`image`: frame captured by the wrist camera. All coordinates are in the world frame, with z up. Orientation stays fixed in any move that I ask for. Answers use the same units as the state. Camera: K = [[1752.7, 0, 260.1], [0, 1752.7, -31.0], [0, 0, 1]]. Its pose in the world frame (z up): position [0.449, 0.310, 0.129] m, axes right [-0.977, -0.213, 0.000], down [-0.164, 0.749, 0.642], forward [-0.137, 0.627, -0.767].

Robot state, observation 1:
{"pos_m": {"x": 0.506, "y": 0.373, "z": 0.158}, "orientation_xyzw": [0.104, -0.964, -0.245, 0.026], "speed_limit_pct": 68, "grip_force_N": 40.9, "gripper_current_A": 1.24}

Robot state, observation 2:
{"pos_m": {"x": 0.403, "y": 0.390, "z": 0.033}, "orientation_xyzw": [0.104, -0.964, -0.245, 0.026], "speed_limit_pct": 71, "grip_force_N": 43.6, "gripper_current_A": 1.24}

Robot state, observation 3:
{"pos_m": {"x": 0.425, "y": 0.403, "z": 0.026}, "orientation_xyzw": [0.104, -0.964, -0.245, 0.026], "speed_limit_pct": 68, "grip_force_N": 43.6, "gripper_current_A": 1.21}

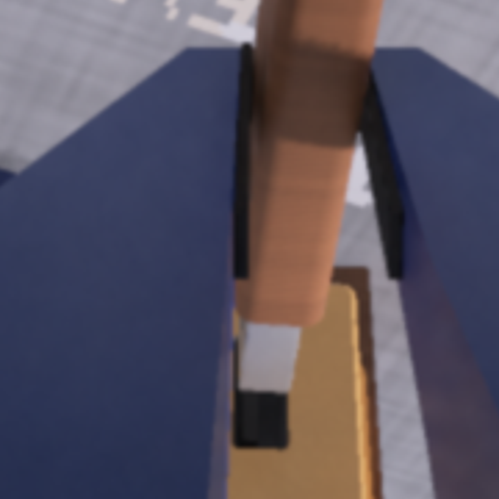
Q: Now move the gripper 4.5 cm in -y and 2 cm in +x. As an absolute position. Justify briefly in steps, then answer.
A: Now at {"x": 0.425, "y": 0.403, "z": 0.026}
Move by {"x": 0.020, "y": -0.045, "z": 0.000}
x: 0.425 + 0.020 = 0.445
y: 0.403 - 0.045 = 0.358
z: 0.026 + 0.000 = 0.026
Answer: {"x": 0.445, "y": 0.358, "z": 0.026}
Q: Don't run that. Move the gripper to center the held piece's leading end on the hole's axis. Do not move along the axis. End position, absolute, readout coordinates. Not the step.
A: {"x": 0.425, "y": 0.403, "z": 0.026}
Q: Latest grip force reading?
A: 43.6 N
